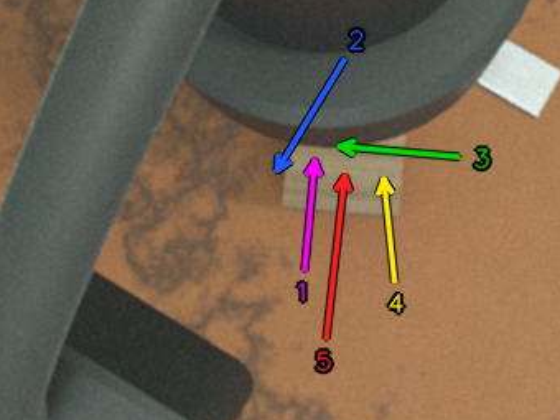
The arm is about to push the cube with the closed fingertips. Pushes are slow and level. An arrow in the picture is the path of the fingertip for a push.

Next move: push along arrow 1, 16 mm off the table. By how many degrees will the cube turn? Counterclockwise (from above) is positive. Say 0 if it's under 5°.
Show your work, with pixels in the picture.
The push goes from (304, 269) to (314, 161).
In the picture, it goes mostly up.
The center of mass is at (346, 159).
The push's line passes left of the center of mass.
Pushing up, left of the center of mass, turns it clockwise.
Answer: -38
